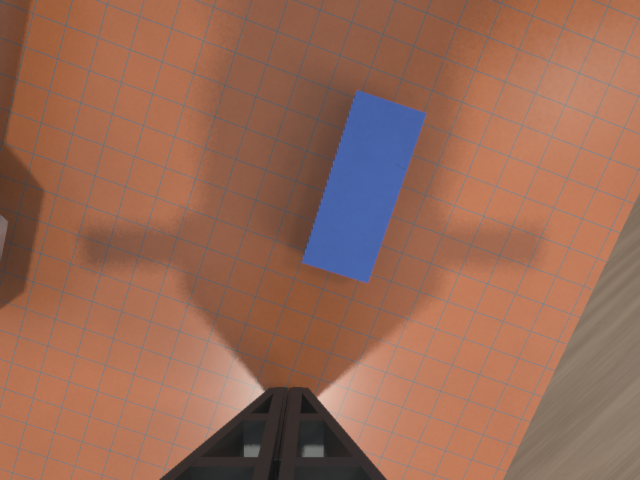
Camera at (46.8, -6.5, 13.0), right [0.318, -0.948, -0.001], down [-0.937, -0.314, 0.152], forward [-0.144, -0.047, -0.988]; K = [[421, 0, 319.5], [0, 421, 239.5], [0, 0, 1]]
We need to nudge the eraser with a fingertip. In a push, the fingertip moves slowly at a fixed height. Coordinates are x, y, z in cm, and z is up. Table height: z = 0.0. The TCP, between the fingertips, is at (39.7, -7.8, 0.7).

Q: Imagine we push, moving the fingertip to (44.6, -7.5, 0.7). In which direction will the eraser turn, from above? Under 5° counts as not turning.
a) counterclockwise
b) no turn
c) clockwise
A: b

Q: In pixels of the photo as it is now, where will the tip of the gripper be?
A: (330, 258)

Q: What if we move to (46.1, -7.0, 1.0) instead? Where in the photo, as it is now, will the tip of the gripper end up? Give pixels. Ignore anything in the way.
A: (330, 203)
